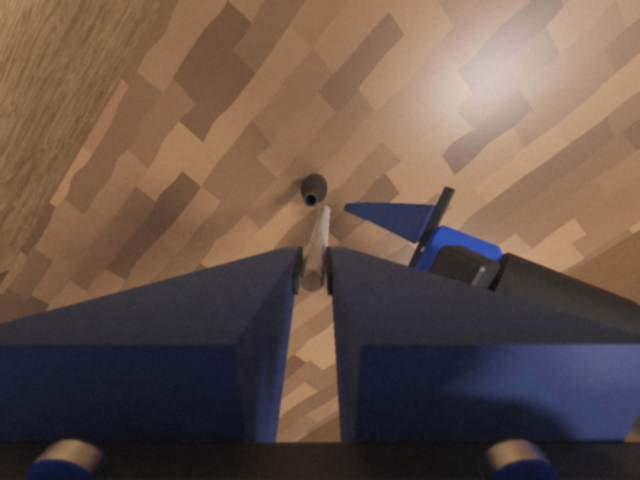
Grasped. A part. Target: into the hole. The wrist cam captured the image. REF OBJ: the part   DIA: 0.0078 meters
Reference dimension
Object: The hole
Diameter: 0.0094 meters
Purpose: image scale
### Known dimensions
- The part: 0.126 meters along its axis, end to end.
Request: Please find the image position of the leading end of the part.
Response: [324, 210]

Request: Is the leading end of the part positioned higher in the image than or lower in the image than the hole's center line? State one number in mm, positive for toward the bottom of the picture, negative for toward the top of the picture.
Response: 2.1

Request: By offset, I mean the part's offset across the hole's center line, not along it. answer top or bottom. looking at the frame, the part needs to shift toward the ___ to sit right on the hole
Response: top

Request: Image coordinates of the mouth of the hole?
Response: [310, 199]

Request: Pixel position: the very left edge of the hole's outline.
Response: [305, 199]

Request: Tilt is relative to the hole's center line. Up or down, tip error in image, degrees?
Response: Down 5°

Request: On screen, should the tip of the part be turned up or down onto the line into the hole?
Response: up

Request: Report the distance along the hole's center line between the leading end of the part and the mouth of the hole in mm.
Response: Unclear when looking along the axis: roughly 26 to 49 mm. A look from the side would settle it.

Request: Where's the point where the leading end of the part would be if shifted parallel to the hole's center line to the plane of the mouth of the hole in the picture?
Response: [325, 202]

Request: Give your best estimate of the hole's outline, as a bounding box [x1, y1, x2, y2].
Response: [305, 194, 316, 204]

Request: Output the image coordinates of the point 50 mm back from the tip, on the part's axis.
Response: [322, 224]

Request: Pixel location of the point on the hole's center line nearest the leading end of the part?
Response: [308, 207]
